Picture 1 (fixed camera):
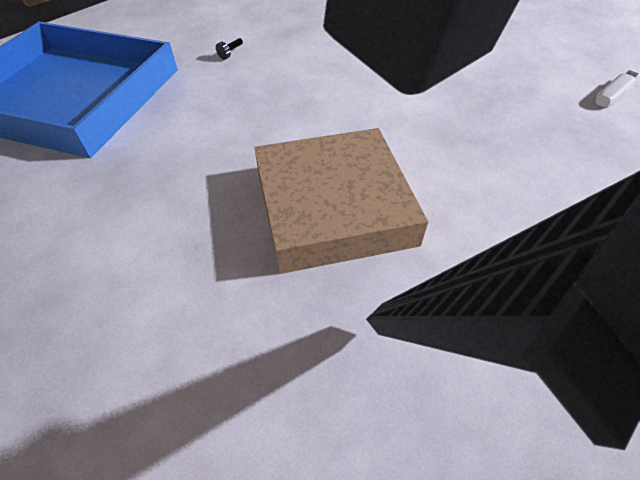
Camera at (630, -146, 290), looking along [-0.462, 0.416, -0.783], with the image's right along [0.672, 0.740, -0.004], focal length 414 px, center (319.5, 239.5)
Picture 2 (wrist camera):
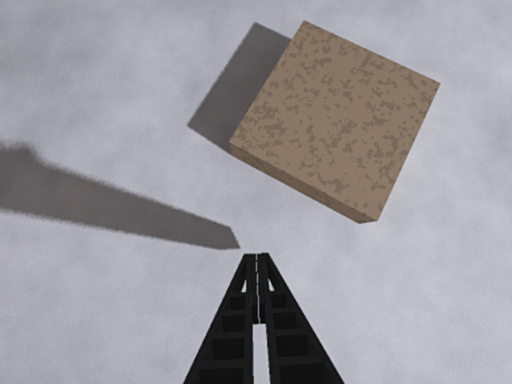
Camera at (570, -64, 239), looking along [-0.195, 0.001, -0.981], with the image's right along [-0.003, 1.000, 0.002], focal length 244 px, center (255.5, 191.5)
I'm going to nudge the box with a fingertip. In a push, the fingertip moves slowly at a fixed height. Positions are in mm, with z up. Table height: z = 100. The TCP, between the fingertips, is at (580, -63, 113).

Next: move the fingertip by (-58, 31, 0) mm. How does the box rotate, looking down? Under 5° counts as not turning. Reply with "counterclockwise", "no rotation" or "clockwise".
no rotation
